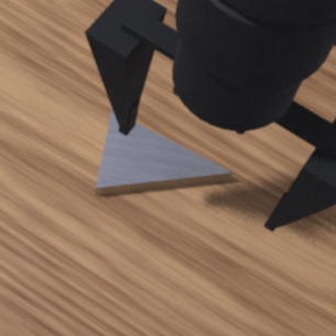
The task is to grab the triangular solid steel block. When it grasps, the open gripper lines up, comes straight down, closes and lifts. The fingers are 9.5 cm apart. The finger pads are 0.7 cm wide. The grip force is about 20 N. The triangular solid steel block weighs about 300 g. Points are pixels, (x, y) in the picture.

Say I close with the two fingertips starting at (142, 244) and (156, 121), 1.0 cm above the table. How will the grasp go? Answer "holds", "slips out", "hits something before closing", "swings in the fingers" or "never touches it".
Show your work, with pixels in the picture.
Way in: clear.
The fingers overlap it by 0.4 cm from their tips.
Width at the pads: 4.0 cm
Once gripped, the pads press on it about 20° from head-on.
Weight: about 300 g
Center of mass: (145, 160), 0.4 cm horizontally from the middle of where it's gripped
The pads can hold that.
Answer: holds
